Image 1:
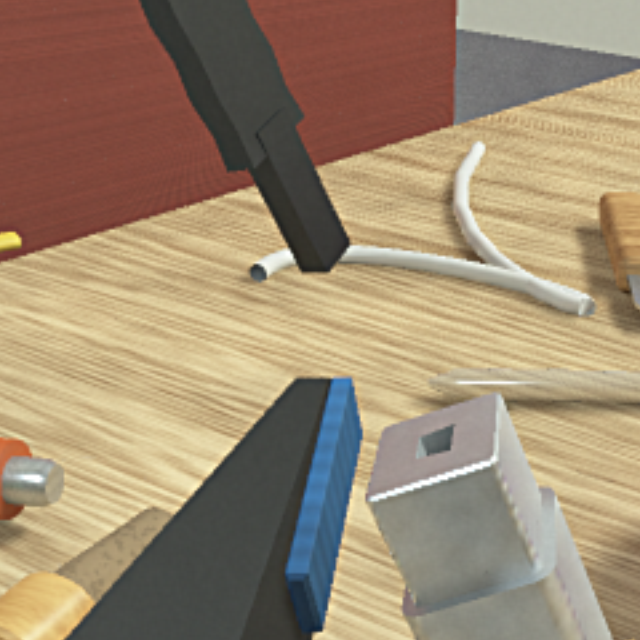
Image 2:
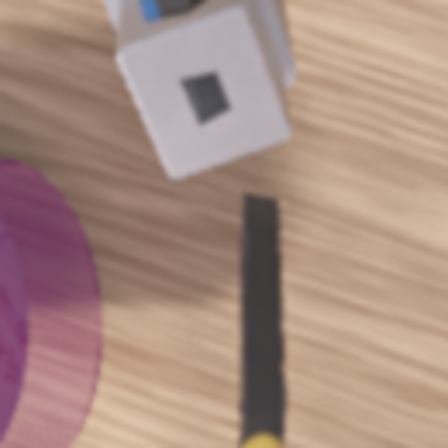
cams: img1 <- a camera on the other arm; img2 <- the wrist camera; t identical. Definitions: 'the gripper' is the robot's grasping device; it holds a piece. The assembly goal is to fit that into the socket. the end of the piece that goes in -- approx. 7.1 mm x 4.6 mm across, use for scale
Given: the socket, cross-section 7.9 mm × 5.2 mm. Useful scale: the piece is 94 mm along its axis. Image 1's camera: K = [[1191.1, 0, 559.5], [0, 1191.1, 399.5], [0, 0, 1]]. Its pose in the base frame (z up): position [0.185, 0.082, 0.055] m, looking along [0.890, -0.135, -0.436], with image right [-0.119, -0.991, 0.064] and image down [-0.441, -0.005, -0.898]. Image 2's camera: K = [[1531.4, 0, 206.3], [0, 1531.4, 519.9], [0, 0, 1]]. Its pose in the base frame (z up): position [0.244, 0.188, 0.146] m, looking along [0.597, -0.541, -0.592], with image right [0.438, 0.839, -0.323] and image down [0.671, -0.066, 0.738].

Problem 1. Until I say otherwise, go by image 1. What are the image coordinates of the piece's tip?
(326, 260)

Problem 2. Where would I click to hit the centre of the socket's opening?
(434, 442)

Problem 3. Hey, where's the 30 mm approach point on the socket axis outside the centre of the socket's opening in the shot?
(349, 248)

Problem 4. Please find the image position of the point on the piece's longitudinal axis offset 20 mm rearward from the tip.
(258, 125)

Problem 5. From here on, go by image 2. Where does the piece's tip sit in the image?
(259, 218)

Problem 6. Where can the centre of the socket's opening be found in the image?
(206, 96)

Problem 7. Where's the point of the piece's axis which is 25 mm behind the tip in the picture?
(260, 307)

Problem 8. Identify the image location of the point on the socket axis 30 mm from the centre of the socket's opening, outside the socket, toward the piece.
(215, 212)

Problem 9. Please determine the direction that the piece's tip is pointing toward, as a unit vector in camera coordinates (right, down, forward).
[0.03, -0.57, 0.82]

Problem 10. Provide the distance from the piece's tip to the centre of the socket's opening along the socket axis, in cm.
2.84

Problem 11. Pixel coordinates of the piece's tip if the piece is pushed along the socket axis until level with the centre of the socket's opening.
(247, 108)

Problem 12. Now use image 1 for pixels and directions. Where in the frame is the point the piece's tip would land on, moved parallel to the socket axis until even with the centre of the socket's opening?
(406, 439)

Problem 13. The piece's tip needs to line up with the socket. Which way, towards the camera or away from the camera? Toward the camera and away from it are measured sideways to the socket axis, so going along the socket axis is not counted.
Towards

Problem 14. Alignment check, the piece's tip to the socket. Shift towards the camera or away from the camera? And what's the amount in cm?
0.48 cm towards

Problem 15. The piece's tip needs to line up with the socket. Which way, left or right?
Right

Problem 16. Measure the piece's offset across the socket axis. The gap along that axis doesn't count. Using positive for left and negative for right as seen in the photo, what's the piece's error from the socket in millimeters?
+3.5 mm

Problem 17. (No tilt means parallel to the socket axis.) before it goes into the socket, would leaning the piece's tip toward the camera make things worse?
no

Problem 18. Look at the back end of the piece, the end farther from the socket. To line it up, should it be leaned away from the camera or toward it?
Away

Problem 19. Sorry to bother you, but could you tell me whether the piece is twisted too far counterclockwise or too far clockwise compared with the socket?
Clockwise

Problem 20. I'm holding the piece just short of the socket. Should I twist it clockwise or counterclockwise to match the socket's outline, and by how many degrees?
Counterclockwise, 23 degrees.
